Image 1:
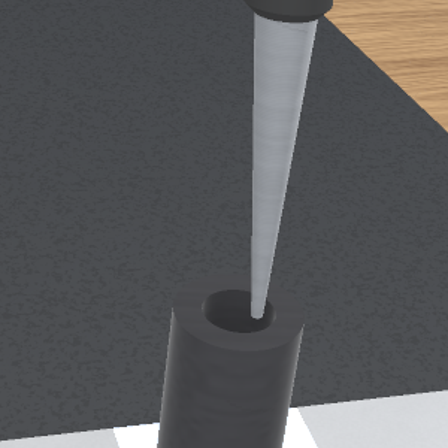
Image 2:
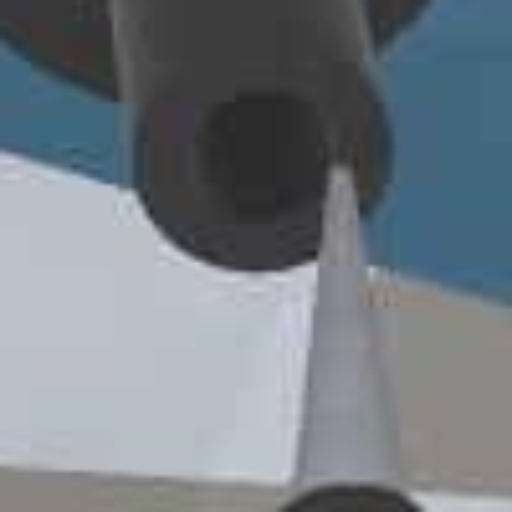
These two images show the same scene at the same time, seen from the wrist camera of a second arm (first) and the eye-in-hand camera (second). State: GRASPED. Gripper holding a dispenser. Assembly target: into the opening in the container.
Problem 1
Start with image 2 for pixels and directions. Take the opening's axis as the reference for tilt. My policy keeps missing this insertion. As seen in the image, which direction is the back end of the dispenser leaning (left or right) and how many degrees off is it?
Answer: Left, 6 degrees
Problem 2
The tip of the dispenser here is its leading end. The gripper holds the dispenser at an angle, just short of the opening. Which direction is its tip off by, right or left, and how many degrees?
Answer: Right, 6 degrees
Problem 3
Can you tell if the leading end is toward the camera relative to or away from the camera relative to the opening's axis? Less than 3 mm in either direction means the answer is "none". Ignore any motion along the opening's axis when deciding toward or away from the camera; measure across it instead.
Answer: none
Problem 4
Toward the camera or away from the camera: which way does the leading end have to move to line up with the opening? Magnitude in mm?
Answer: 0.8 mm toward
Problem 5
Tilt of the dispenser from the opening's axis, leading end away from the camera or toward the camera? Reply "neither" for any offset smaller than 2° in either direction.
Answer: neither
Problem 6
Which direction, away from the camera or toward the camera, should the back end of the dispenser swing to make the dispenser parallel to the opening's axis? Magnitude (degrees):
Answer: 1° away
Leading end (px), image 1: (256, 315)
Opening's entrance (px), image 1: (238, 310)
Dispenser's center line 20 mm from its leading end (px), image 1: (275, 129)
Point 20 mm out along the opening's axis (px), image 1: (263, 139)
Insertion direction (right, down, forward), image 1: [-0.15, 0.85, 0.51]
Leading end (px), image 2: (340, 176)
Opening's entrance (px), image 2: (263, 157)
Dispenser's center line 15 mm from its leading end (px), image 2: (345, 338)
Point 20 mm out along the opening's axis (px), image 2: (304, 377)
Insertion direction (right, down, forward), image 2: [-0.12, -0.72, 0.69]
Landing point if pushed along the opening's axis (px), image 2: (336, 155)
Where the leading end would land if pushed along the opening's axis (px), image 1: (254, 332)
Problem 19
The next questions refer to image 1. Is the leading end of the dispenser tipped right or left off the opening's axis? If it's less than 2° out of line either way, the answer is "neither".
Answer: Right
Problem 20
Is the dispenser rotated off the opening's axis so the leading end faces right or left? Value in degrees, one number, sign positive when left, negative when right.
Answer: -3
